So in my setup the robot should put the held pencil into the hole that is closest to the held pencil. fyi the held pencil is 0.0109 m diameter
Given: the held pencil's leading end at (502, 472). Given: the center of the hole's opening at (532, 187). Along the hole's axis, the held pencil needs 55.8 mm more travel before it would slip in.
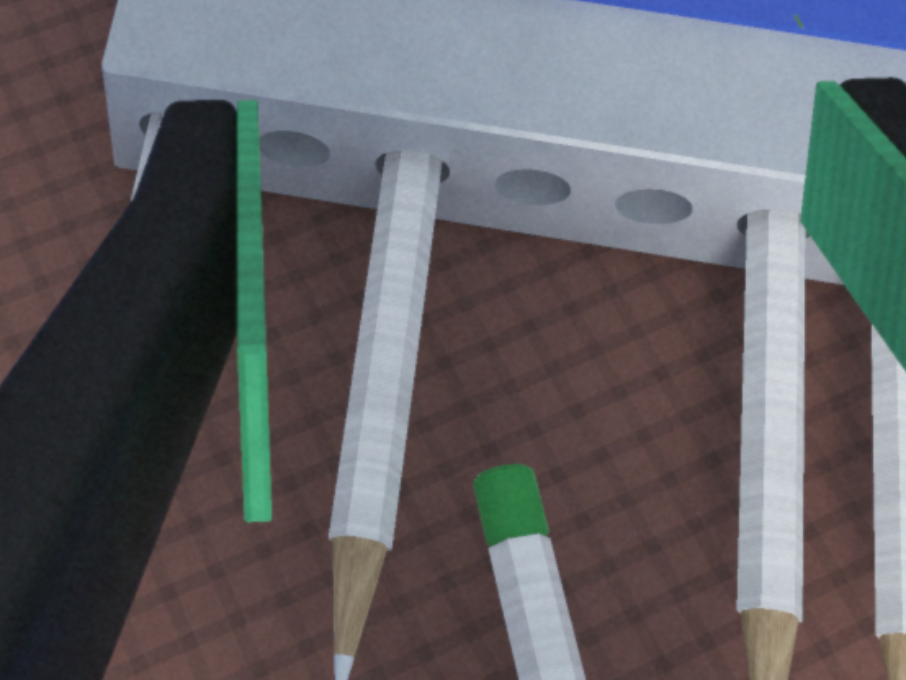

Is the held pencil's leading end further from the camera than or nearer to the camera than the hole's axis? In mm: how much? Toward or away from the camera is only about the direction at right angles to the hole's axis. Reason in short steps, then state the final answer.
Leading end at (502, 472), hole at (532, 187)
Gap along the axis ≈ 55.8 mm
Pushed straight in, it lands at (529, 192)
Its miss has a component of 5.0 px further from the camera
Scale that way ≈ 2.4 px/mm
Offset = 5.0 / 2.4 = 2.1 mm
So: Further, 2.1 mm
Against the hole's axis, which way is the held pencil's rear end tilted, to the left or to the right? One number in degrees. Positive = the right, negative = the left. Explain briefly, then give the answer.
Leading end at (502, 472)
30 mm back along its center line: (544, 645)
If it were straight, that would be at (484, 645)
The difference has a component of 59.3 px to the right
At about 6.09 px/mm, that's 59.3 / 6.09 = 9.7 mm
Its rear end leans asin(9.7 / 30) = 19° that way, so its leading end points to the left
So: +19
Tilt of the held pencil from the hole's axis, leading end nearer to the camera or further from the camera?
Nearer
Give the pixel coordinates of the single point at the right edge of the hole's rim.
(570, 191)
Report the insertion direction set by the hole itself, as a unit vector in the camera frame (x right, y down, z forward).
[0.17, -0.86, 0.48]
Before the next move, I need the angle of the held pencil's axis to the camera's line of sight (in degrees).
76 degrees
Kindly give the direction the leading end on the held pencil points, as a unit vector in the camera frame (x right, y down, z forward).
[-0.16, -0.87, 0.47]
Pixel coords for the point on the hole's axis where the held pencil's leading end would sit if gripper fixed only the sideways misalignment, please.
(504, 468)
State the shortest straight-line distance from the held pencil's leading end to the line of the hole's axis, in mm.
2.1 mm
